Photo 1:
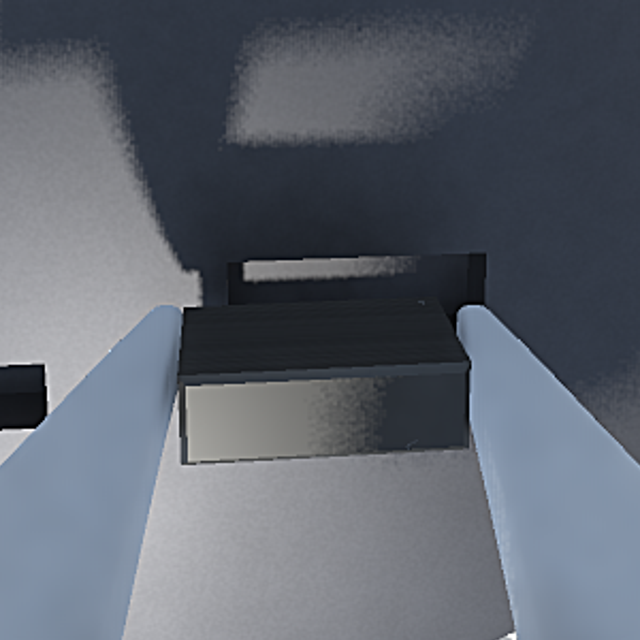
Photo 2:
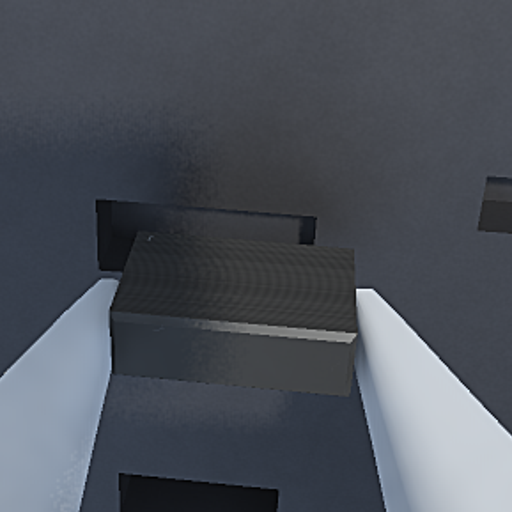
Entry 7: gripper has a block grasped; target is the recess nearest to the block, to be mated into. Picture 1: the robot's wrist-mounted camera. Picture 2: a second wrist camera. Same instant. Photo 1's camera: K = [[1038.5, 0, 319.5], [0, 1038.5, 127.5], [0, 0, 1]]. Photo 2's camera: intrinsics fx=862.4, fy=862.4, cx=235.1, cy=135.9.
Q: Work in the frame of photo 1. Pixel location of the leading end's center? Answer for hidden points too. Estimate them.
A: (310, 338)
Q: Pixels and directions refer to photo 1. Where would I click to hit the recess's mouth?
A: (358, 304)
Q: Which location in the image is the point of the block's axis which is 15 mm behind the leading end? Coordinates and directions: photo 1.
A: (321, 387)
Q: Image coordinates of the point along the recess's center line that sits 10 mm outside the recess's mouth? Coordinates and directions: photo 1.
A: (367, 334)
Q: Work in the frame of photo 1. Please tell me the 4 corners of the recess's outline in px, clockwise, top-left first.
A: (227, 262), (486, 252), (483, 344), (229, 356)
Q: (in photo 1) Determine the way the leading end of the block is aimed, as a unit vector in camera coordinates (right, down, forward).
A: [-0.09, -0.22, 0.97]
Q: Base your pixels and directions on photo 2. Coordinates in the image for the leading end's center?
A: (244, 266)
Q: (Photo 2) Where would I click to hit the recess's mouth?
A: (204, 244)
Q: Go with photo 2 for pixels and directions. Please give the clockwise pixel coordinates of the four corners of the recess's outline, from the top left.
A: (95, 198), (316, 216), (310, 288), (98, 270)
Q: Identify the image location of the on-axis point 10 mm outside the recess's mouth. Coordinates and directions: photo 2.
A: (196, 277)
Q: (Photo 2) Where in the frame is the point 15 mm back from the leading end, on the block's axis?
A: (235, 324)
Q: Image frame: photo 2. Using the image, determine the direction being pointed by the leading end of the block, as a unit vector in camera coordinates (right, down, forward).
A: [0.10, -0.44, 0.89]
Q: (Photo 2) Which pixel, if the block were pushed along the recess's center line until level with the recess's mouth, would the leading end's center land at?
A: (248, 241)
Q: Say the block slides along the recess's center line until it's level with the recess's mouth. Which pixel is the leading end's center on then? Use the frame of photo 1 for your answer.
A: (306, 315)
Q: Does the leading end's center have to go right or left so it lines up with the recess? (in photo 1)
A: right
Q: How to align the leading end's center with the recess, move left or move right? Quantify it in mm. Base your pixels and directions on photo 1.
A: 7.7 mm right
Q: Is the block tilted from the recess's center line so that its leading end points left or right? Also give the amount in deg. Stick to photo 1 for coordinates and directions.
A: 0.4° left
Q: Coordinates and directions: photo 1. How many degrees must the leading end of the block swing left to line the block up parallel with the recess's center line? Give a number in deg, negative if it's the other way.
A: -0.4
